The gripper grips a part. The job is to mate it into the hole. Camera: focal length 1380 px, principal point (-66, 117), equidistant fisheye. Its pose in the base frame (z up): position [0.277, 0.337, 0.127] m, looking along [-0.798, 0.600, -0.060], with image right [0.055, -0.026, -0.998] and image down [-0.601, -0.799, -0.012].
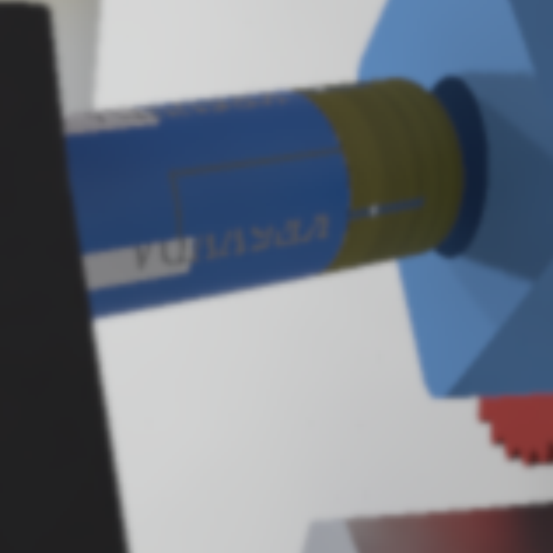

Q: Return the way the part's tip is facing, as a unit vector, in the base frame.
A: [-0.19, 0.28, -0.94]
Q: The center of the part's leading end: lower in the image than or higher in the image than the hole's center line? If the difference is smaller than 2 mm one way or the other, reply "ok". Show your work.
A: Tip at (403, 166), hole at (448, 167)
Gap along the axis ≈ 5.9 mm
Pushed straight in, it lands at (448, 166)
Its miss has a component of 0.4 px toward the top of the picture
Scale that way ≈ 8.52 px/mm
Offset = 0.4 / 8.52 = 0.0 mm
So: ok
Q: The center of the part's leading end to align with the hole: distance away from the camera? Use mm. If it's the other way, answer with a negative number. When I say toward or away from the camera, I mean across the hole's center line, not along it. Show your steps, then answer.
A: Tip at (403, 166), hole at (448, 167)
Gap along the axis ≈ 5.9 mm
Pushed straight in, it lands at (448, 166)
Its miss has a component of 0.2 px nearer to the camera
Scale that way ≈ 3.49 px/mm
Offset = 0.2 / 3.49 = 0.1 mm
So: 0.1
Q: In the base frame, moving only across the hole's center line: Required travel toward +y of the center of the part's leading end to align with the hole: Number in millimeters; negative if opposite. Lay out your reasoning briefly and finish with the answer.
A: Move toward the bottom of the picture ≈ 0.0 mm, along [-0.57, -0.82, 0.00]
Move further from the camera ≈ 0.0 mm, along [-0.82, 0.57, 0.00]
y: 0.0 × -0.82 + 0.0 × 0.57 = 0.0 mm
So: 0.0
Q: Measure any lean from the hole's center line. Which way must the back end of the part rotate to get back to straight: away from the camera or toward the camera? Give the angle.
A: Away from the camera, 19°
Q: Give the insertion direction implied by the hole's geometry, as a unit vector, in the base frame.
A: [0.00, 0.00, -1.00]
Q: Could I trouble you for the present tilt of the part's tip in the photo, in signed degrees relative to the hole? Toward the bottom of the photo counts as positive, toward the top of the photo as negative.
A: -7°
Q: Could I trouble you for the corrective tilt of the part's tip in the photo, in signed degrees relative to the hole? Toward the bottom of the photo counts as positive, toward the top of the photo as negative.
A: +7°
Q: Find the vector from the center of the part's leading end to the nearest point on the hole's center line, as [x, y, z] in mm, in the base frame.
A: [-0.1, 0.0, 0.0]
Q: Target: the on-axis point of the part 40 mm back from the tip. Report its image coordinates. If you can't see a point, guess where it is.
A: (109, 212)
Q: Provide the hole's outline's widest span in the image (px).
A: 183 px
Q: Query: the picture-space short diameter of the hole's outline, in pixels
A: 75 px
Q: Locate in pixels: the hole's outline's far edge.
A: (413, 167)
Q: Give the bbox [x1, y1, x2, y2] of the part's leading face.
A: [347, 76, 465, 255]
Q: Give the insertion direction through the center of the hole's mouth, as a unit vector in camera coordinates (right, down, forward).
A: [1.00, 0.01, 0.06]
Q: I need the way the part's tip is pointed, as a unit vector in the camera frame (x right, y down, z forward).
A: [0.92, -0.10, 0.38]
